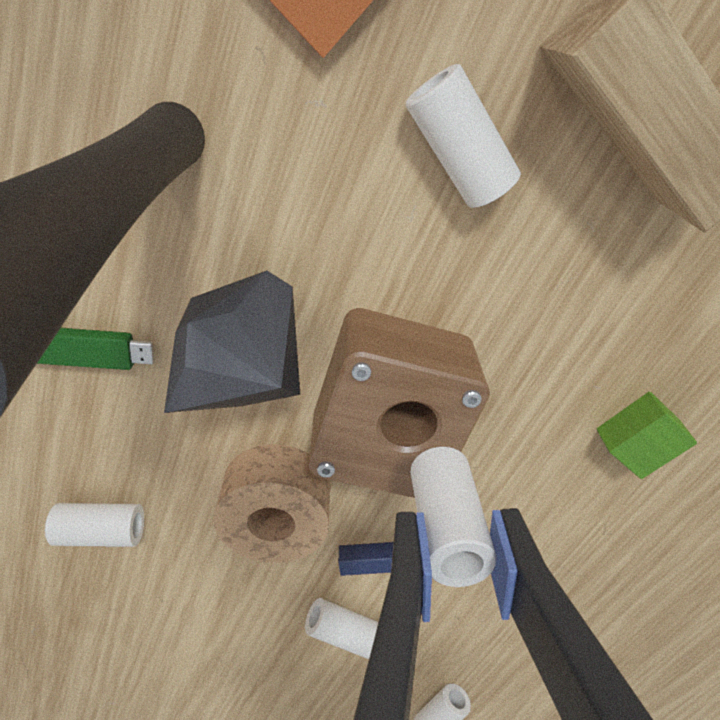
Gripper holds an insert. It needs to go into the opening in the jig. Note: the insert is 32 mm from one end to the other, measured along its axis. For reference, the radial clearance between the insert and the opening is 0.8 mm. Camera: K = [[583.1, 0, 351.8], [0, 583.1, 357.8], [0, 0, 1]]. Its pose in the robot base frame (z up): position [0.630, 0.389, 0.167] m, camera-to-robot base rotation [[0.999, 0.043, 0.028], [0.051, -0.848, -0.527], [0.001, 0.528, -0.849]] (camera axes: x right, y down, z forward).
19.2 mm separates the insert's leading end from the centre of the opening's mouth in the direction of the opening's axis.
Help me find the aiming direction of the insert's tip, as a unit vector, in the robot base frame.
[-0.03, 0.00, -1.00]
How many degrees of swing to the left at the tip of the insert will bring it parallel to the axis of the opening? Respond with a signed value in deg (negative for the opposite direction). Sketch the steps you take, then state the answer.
Tip at (439, 469)
30 mm back along its center line: (460, 559)
If it were straight, that would be at (456, 559)
The difference has a component of 4.4 px to the right
At about 4.39 px/mm, that's 4.4 / 4.39 = 1.0 mm
Its back end leans asin(1.0 / 30) = 2° that way, so its tip points to the left
Final answer: -2
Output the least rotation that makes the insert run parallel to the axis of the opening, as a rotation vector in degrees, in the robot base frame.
[0, -2, 0]
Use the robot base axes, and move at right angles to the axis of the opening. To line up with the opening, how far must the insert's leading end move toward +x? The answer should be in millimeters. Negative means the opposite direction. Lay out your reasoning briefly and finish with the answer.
Move to the right ≈ -6.7 mm, along [0.97, 0.23, 0.00]
Move away from the viewer ≈ -0.5 mm, along [0.23, -0.97, 0.00]
x: -6.7 × 0.97 + -0.5 × 0.23 = -6.6 mm
Final answer: -6.6
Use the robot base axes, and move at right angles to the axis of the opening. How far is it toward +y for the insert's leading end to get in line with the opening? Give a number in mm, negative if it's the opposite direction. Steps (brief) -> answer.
Move to the right ≈ -6.7 mm, along [0.97, 0.23, 0.00]
Move away from the viewer ≈ -0.5 mm, along [0.23, -0.97, 0.00]
y: -6.7 × 0.23 + -0.5 × -0.97 = -1.1 mm
Final answer: -1.1
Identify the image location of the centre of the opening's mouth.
(409, 427)
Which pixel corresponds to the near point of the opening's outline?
(405, 404)
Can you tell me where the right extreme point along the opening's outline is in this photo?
(437, 423)
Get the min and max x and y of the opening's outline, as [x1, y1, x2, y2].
[380, 404, 438, 449]
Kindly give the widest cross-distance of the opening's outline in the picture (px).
58 px
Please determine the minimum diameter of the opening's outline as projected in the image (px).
45 px
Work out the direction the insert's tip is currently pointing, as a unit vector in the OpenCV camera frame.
[-0.03, -0.53, 0.85]
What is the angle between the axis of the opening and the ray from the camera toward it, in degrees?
39 deg
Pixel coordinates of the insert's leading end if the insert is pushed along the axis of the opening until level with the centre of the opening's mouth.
(431, 425)
